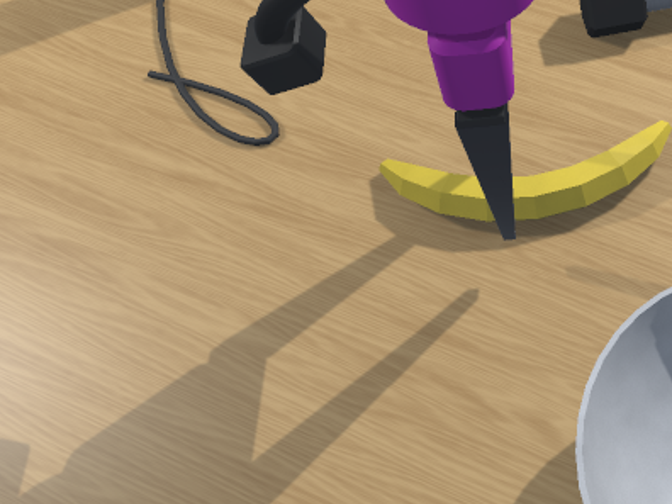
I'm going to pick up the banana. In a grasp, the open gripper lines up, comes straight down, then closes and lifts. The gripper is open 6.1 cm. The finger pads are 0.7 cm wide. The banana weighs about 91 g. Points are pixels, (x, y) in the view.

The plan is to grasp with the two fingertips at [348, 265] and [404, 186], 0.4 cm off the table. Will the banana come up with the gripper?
No
